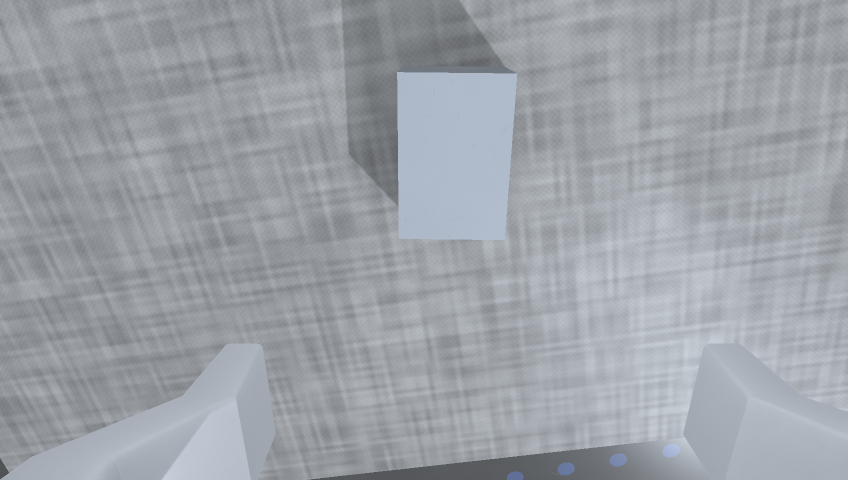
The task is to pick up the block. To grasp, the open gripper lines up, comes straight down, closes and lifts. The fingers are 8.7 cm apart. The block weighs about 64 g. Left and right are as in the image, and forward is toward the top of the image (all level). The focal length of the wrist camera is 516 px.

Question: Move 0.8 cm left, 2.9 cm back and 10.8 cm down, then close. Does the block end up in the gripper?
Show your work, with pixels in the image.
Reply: Open fingertips: [333, 279] and [539, 279]
Their height above the table: 1.4 cm
Way in: clear.
Between the pads: nothing. They close 1.3 cm to the side of it.
Answer: No.

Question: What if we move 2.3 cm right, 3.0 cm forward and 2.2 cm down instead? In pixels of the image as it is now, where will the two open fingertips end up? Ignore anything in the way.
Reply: [383, 220] and [775, 219]

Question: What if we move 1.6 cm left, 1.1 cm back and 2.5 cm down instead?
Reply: [240, 363] and [576, 364]
